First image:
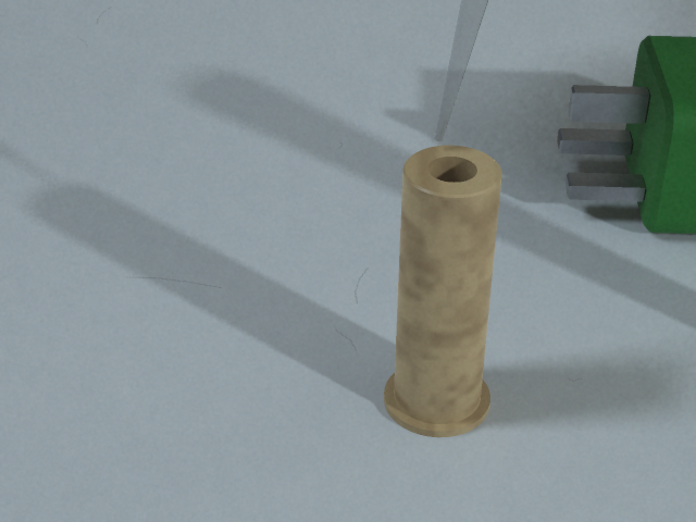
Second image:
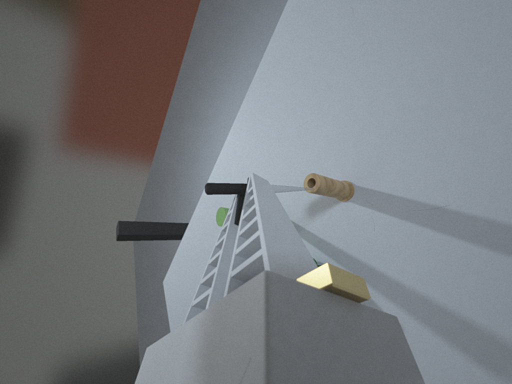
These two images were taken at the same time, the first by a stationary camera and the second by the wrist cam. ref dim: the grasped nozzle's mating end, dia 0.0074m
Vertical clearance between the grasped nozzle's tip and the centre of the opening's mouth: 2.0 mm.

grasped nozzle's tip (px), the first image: (438, 139)
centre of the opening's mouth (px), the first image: (452, 169)
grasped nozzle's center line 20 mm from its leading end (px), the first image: (464, 38)
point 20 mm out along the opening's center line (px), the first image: (459, 68)
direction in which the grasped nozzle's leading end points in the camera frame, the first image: [-0.19, 0.83, 0.52]
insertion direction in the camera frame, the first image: [-0.01, 0.81, 0.58]
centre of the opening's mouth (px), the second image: (311, 183)
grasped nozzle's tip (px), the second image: (314, 189)
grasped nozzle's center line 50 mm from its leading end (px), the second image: (264, 188)
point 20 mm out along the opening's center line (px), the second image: (296, 179)
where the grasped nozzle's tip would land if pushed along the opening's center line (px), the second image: (315, 189)
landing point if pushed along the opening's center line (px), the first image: (437, 149)
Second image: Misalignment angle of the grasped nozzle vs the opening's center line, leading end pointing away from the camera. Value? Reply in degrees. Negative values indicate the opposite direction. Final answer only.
-6.6
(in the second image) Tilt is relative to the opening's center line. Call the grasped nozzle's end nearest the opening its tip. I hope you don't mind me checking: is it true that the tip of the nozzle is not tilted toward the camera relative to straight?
No
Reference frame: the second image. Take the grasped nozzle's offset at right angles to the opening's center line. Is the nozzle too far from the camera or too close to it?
Too close to the camera, by 5.9 mm.
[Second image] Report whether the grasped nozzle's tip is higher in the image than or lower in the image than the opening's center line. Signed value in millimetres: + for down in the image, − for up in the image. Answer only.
4.4
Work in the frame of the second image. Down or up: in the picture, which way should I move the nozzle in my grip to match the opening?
up
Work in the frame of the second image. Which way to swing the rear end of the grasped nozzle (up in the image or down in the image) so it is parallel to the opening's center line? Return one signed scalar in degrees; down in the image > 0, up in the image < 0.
-9.0
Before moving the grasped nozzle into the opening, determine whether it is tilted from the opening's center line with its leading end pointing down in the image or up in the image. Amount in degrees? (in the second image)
up, 9.0 degrees
